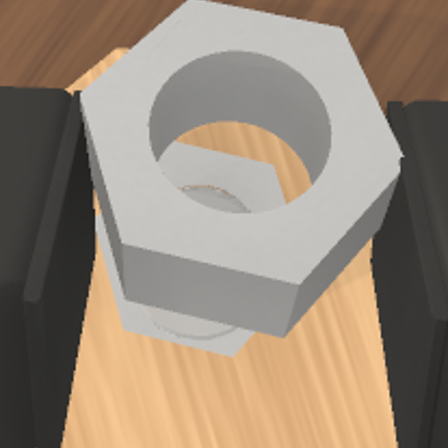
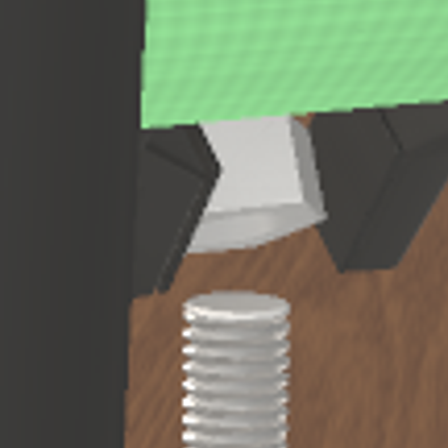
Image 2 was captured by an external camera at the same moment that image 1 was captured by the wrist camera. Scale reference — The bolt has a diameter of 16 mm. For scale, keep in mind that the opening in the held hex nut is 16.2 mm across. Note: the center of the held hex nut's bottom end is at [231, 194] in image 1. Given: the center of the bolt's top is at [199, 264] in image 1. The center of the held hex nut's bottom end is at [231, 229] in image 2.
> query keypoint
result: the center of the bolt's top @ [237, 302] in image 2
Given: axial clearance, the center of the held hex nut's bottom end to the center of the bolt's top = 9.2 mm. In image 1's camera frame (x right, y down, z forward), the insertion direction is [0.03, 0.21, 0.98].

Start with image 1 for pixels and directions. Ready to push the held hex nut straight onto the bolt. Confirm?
No. Swing the held hex nut's rear end 2 degrees to the left and 26 degrees toward the bottom of the picture, pivoting on its leading end. Move the held hex nut 3 mm to the left and 7 mm toward the bottom of the picture. Then guide it straight on.
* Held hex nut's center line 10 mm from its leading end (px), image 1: [237, 146]
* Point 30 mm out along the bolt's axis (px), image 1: [199, 293]
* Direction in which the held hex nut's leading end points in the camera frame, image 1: [-0.01, 0.62, 0.79]
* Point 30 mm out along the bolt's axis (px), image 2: [241, 98]
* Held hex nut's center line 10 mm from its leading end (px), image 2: [220, 164]
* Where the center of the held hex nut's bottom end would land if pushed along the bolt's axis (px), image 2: [230, 291]
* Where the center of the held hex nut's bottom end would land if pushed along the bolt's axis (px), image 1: [228, 192]
